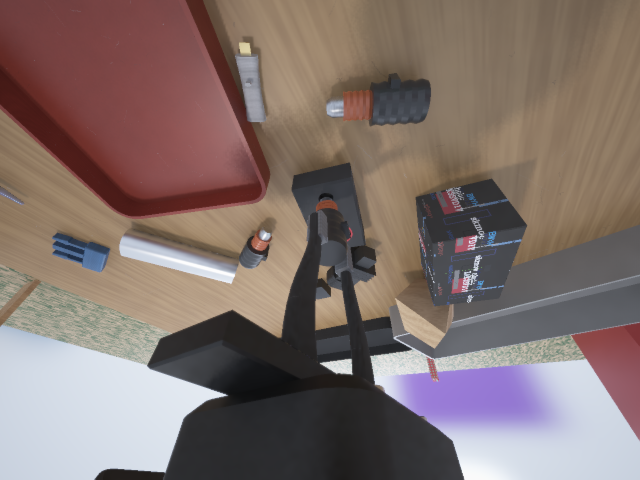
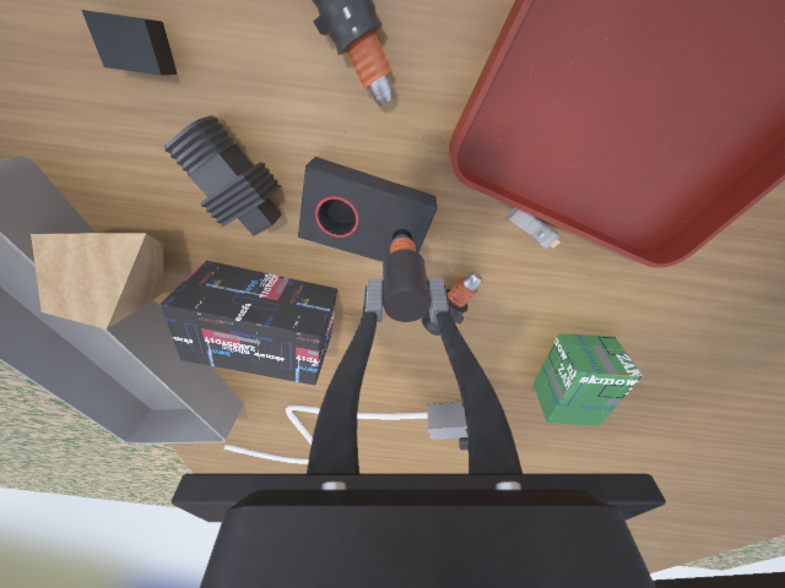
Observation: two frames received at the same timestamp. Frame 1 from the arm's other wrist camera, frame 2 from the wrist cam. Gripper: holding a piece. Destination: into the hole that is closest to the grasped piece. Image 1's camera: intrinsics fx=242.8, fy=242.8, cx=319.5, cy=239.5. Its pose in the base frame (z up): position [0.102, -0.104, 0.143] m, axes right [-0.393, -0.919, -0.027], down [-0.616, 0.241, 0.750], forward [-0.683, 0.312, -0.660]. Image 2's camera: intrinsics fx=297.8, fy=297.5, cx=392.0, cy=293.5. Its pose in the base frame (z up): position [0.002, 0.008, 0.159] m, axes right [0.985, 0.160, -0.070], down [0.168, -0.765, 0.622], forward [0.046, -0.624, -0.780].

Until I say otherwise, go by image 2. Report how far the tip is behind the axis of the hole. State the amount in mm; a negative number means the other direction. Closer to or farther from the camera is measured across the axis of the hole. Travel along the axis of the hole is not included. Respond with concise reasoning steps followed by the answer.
Image 2: tip at (401, 239), hole at (402, 237)
Image 1: tip at (326, 201), hole at (326, 199)
Let g be the gap along the axis, d the offset away from image 2's camera, and s the offset to the right in image 2
s ≈ -0.3 mm
In image 2 it looks 1.0 mm out along the axis: 0.47 g + 0.88 d = 1.0
In image 1 it looks 1.5 mm out along the axis: 0.63 g - 0.37 d - 0.68 s = 1.5
Solving: g = 2.1 mm, d = 0.0 mm
So: 0.0

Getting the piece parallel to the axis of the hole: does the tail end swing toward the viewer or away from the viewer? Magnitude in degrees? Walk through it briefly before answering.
Tip at (401, 239)
30 mm back along its center line: (404, 278)
If it were straight, that would be at (398, 272)
The difference has a component of 4.8 px away from the viewer
At about 1.88 px/mm, that's 4.8 / 1.88 = 2.6 mm
Its tail end leans asin(2.6 / 30) = 5° that way, so its tip points toward the viewer
So: 5 degrees toward

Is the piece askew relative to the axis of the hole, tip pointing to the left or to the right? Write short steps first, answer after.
Tip at (401, 239)
30 mm back along its center line: (404, 278)
If it were straight, that would be at (398, 272)
The difference has a component of 6.7 px to the right
At about 2.29 px/mm, that's 6.7 / 2.29 = 2.9 mm
Its tail end leans asin(2.9 / 30) = 6° that way, so its tip points to the left
So: Left
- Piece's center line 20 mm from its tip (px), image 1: (327, 220)
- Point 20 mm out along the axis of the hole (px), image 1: (325, 220)
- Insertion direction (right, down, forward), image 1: [0.03, -0.75, 0.66]
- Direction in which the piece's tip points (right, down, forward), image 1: [0.00, -0.66, 0.75]
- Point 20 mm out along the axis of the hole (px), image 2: (400, 258)
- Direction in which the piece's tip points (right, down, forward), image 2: [-0.02, -0.69, 0.72]
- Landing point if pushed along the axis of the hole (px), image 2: (401, 237)
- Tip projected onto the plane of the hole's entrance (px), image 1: (326, 199)
